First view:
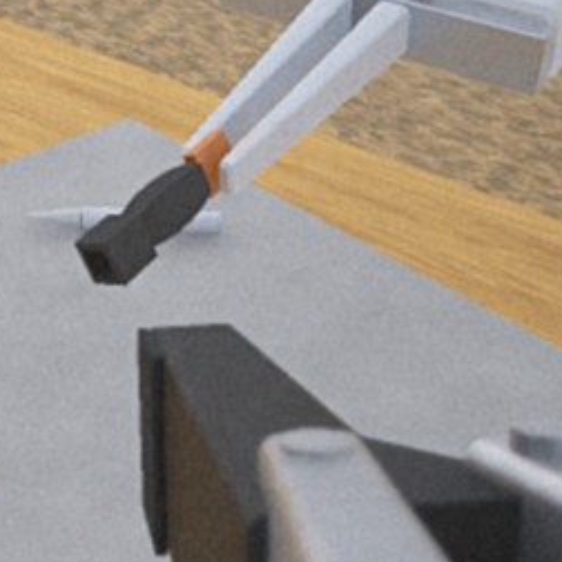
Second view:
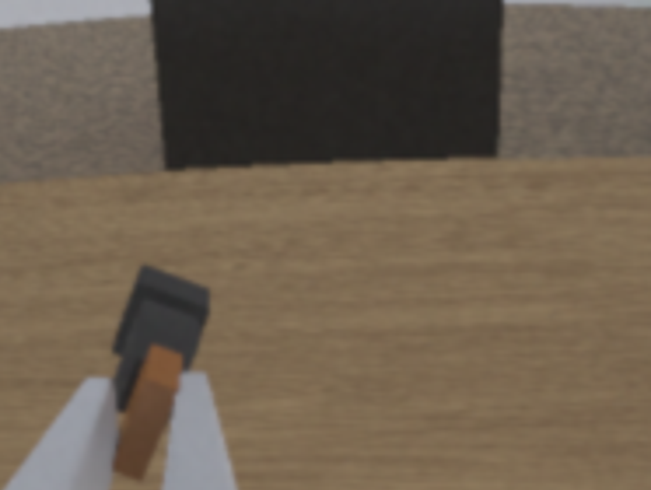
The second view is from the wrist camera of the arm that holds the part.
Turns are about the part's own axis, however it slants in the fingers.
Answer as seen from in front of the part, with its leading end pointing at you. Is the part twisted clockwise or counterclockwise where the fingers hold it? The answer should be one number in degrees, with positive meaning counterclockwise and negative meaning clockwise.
24

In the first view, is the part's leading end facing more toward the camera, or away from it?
toward
